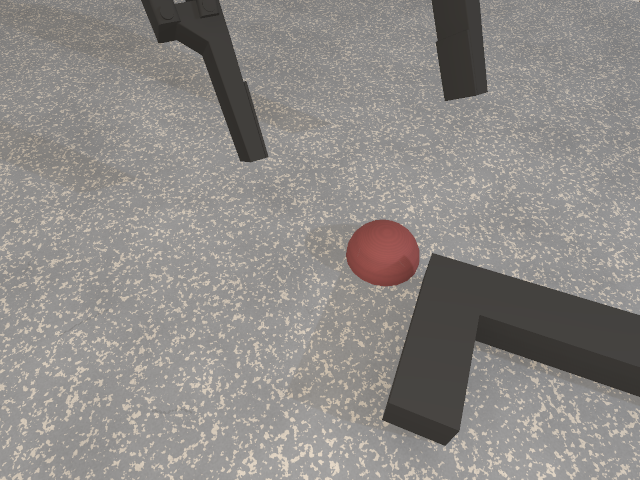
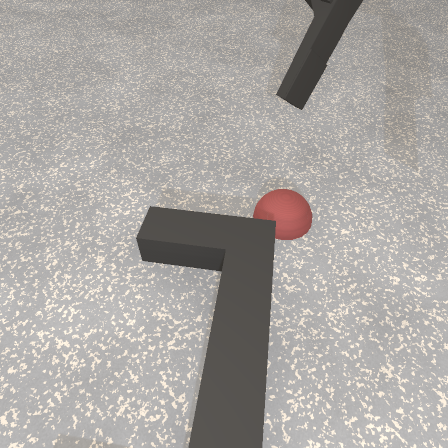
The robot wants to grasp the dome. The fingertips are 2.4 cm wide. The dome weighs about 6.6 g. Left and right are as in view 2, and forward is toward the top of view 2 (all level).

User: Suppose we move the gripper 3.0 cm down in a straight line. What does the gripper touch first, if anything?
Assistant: Nothing
